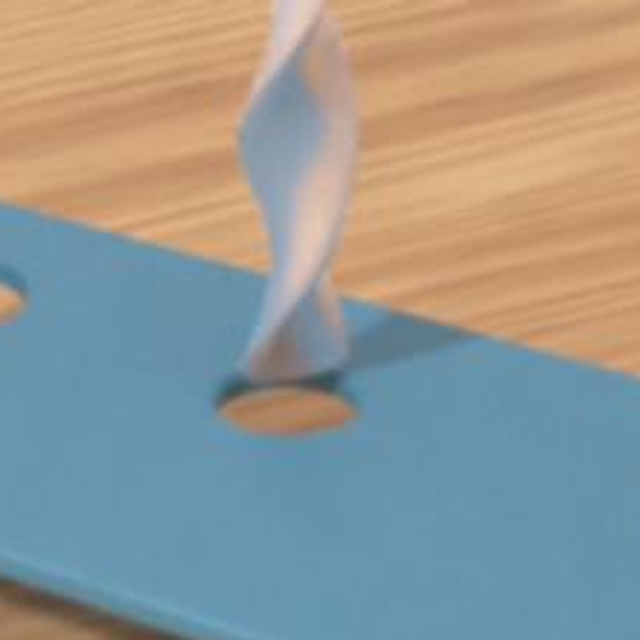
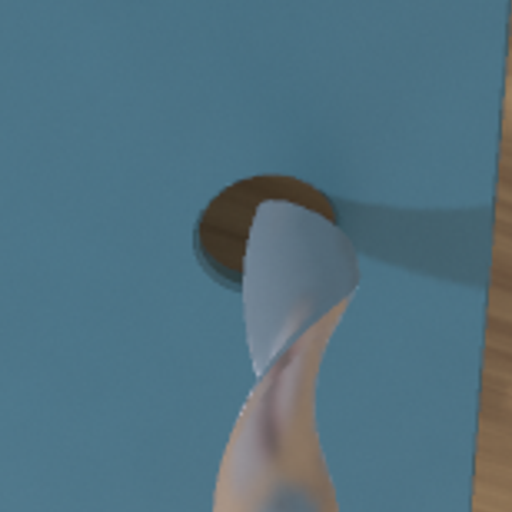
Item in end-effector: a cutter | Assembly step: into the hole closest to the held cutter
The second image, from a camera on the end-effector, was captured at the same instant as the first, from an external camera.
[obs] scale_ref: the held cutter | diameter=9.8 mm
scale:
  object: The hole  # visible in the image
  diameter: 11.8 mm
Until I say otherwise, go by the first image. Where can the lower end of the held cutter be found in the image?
(294, 362)

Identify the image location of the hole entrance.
(287, 398)

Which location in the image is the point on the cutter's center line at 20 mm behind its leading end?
(297, 160)

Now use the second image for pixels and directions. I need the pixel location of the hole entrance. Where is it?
(267, 236)

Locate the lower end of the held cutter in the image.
(306, 231)

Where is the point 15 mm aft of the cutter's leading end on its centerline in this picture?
(291, 368)

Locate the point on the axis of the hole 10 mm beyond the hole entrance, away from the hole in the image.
(273, 317)

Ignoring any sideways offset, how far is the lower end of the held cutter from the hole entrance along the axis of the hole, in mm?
1.6 mm

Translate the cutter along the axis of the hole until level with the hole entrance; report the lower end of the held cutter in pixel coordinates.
(305, 219)

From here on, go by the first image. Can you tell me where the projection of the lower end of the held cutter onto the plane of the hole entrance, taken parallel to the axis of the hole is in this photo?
(294, 378)

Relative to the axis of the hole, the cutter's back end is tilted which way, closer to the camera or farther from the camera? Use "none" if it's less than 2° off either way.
closer

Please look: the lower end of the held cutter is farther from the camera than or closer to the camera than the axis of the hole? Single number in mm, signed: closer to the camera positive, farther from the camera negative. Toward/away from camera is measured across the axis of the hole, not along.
-3.6

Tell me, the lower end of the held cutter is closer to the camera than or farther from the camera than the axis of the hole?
farther
